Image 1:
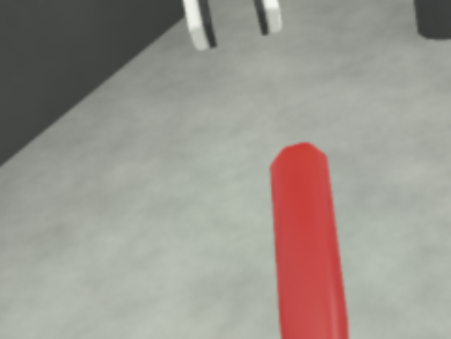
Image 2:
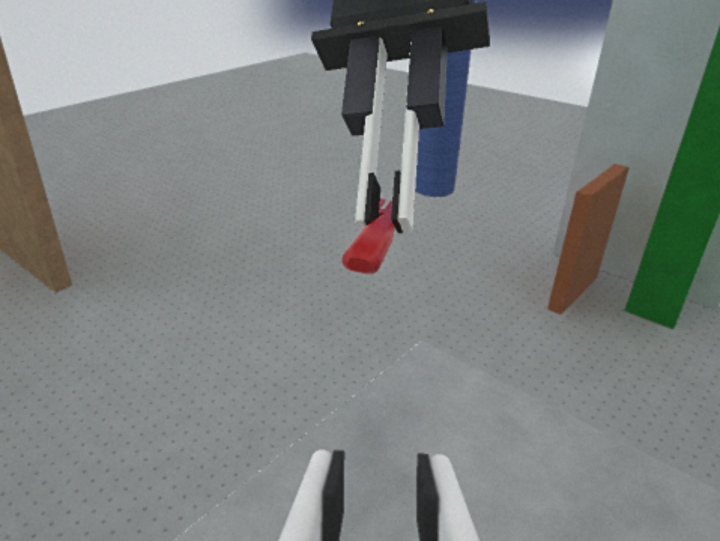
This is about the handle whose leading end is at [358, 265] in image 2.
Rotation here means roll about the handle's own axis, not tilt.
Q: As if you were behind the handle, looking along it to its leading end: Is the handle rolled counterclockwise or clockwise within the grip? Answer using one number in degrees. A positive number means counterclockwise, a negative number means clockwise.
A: +15
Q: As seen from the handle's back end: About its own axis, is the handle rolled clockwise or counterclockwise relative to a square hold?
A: counterclockwise
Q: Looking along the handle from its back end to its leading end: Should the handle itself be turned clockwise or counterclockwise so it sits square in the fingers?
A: clockwise
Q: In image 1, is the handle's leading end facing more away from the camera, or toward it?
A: away
